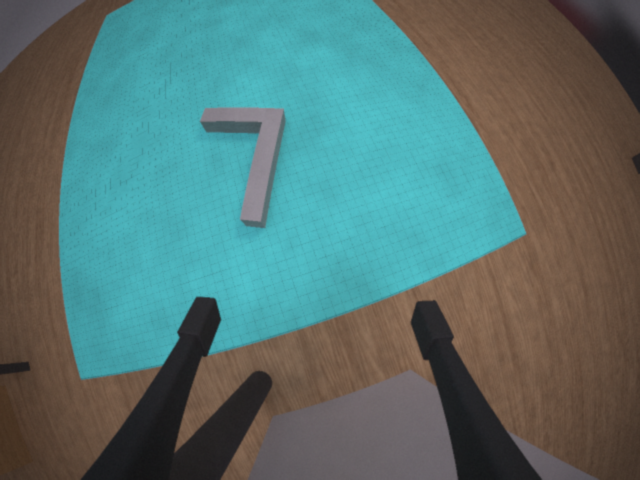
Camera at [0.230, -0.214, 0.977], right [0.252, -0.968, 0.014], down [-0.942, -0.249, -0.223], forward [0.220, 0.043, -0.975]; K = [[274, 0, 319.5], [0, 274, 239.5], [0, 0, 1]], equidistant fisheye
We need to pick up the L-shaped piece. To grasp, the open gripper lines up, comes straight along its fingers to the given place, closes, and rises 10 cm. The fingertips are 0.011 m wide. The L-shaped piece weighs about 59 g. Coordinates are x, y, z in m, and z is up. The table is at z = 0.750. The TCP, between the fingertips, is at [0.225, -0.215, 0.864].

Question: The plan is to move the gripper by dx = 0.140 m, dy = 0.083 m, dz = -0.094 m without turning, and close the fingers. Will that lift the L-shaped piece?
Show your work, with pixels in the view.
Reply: Open fingertips: [226, 131] and [312, 128]
Their height above the table: 0.020 m
Way in: clear.
The fingers overlap it by 0.004 m from their tips.
Width at the pads: 0.017 m
Once gripped, the pads press on it about 5° from head-on.
Weight: about 59 g
Center of mass: [252, 146]
The pads can hold that.
Answer: Yes

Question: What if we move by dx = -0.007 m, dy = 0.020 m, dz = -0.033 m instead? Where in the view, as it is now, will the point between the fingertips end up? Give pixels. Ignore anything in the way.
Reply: [275, 314]

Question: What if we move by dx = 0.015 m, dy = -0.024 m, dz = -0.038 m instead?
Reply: [365, 294]
